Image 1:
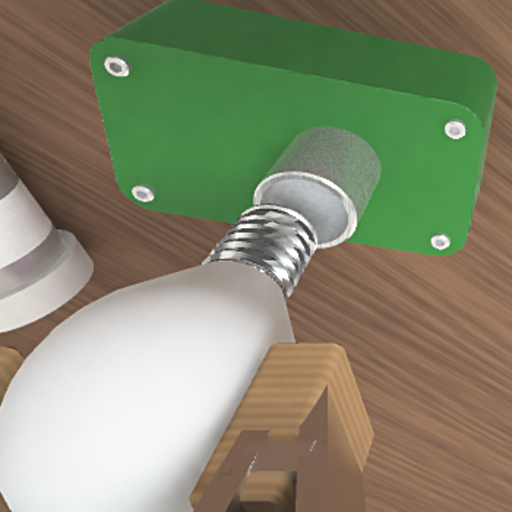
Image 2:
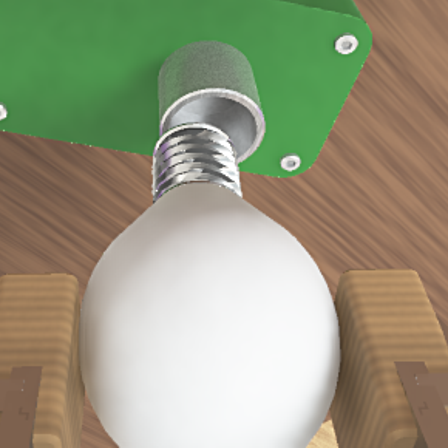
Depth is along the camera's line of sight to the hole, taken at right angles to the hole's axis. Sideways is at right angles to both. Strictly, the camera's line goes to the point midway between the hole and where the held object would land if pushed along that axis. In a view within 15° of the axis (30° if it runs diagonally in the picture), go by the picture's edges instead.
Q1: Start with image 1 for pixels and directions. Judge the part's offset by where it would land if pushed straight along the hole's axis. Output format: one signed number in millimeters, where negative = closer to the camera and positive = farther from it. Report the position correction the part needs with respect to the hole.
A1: -3.0
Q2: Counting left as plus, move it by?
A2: -1.9 mm
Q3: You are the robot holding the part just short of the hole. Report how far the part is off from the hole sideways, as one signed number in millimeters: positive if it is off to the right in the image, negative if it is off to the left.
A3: -1.9 mm
